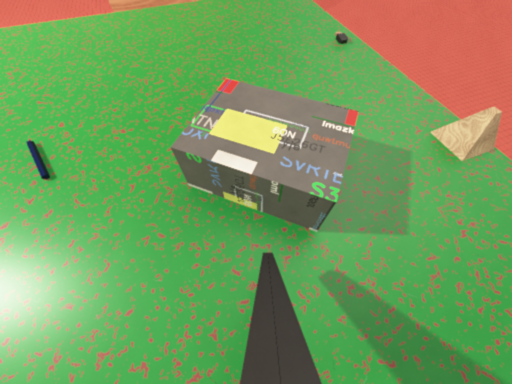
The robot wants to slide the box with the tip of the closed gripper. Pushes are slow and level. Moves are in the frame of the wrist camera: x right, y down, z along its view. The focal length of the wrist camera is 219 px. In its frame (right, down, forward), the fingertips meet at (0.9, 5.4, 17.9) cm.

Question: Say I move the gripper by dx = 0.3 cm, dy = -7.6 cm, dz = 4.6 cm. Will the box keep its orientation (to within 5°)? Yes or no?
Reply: Yes
